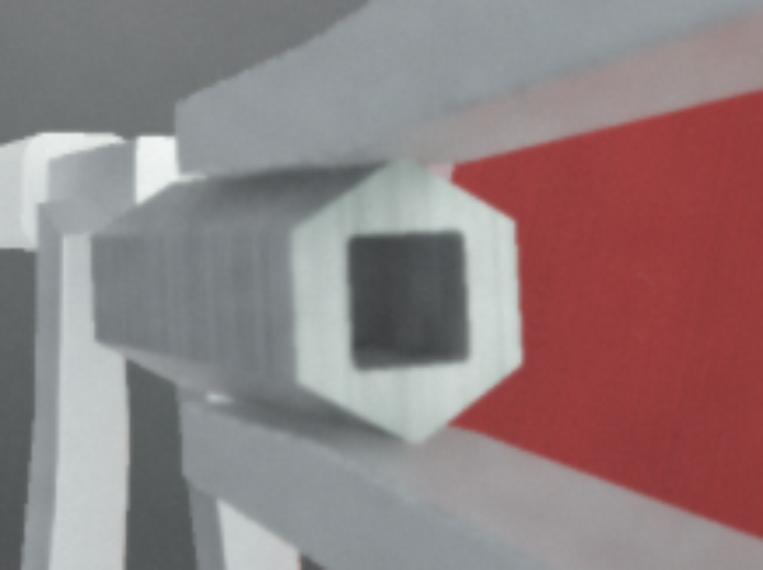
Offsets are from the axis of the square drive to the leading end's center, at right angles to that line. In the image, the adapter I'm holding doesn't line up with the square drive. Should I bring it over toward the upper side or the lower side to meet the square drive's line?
upper

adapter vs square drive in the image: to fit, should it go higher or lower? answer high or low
high

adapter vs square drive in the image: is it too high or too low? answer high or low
low

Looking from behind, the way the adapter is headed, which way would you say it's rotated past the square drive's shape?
Counterclockwise.

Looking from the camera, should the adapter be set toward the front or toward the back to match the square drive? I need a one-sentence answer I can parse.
It should be set toward the back.

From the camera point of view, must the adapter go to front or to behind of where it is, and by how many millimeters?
To behind, 4.2 mm

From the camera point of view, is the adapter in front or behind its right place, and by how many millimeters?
In front, 4.2 mm

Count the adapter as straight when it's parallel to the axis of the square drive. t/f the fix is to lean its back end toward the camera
true

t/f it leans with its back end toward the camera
false

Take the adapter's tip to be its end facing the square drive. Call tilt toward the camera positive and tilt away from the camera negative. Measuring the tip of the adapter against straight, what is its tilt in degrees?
+2.4°
